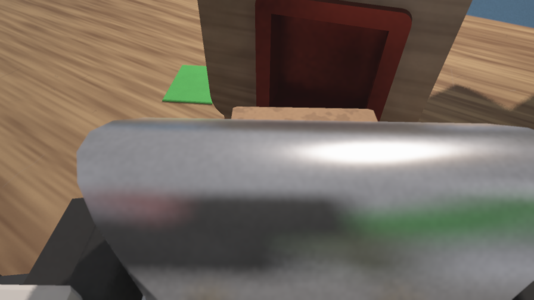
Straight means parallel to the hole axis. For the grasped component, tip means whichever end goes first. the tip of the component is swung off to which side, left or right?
left
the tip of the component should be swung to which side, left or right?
right
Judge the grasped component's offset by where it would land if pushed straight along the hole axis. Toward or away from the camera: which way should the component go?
Toward the camera
